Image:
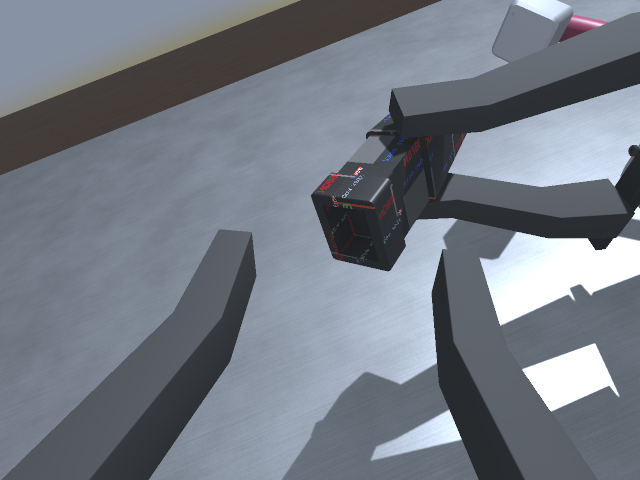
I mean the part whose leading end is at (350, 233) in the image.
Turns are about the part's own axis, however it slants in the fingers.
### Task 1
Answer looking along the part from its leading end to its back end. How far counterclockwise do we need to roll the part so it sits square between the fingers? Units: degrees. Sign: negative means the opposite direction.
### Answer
-20
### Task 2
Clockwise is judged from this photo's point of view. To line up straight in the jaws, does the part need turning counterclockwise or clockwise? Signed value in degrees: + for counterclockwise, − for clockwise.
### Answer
-20
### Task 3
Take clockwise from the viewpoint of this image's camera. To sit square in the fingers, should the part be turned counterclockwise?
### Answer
No
